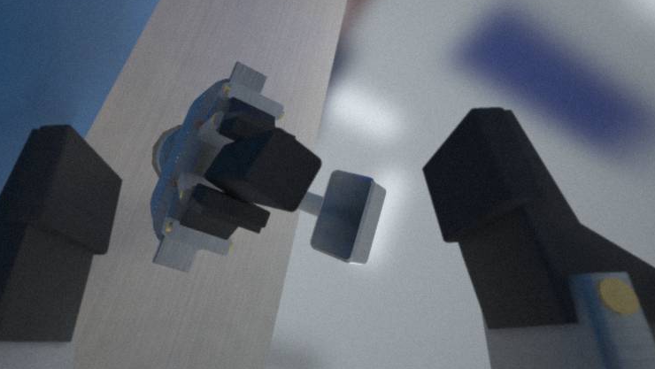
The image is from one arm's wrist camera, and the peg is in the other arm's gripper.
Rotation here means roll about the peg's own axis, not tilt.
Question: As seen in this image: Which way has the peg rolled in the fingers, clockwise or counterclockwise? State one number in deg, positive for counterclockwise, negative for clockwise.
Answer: -13

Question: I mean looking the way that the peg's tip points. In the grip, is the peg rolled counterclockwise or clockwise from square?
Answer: counterclockwise

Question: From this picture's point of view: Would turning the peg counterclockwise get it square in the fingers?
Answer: yes

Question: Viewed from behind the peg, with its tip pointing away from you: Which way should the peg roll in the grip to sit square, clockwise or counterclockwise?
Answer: clockwise
